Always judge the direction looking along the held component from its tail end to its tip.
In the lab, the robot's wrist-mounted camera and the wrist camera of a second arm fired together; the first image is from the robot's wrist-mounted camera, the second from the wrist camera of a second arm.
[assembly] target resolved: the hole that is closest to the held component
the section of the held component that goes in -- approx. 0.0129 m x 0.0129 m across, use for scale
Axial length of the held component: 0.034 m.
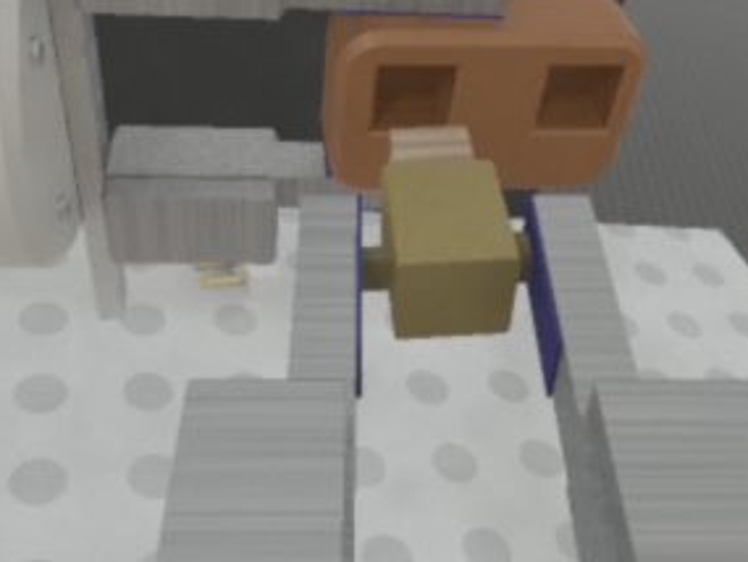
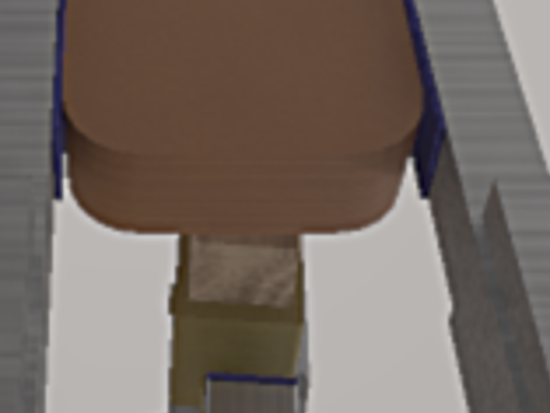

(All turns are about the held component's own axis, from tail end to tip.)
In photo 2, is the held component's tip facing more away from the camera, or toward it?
toward
